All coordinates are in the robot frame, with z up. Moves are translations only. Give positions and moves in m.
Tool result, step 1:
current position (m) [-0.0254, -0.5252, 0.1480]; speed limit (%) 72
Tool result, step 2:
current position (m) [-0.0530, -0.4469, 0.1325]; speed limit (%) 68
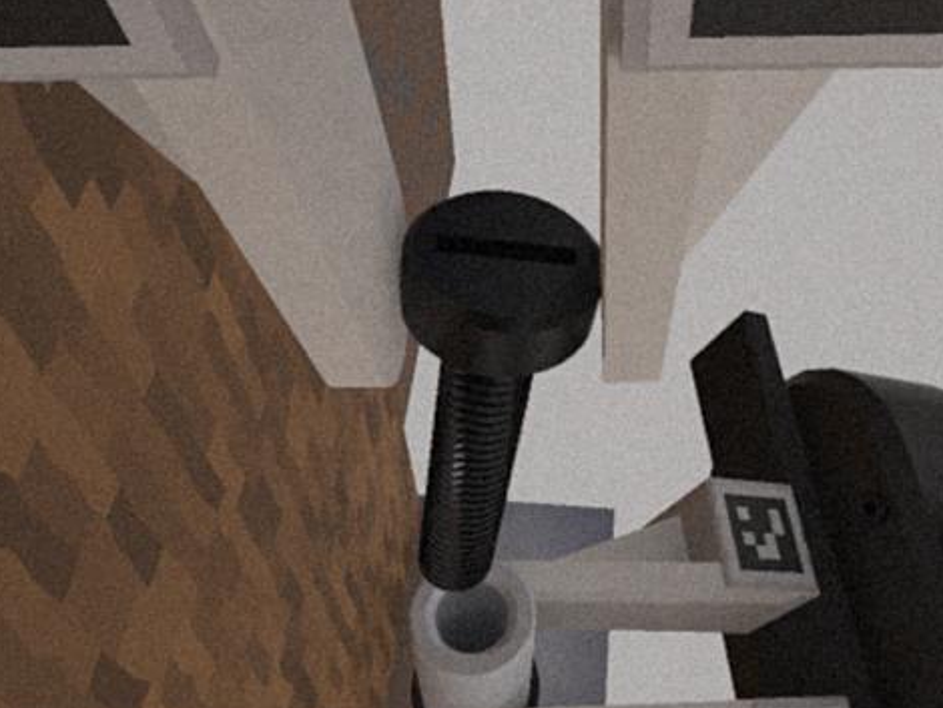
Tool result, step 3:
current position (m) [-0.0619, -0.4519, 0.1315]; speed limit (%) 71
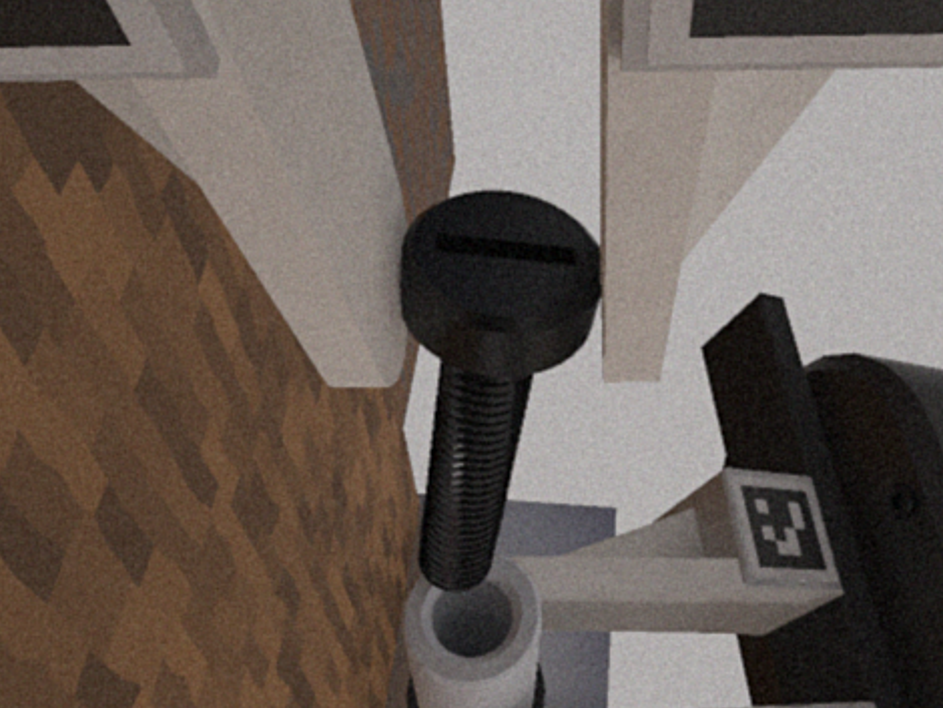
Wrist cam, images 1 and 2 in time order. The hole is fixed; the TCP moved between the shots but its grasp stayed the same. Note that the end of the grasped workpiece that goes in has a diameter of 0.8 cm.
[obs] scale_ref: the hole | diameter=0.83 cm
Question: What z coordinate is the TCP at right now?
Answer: 0.1315
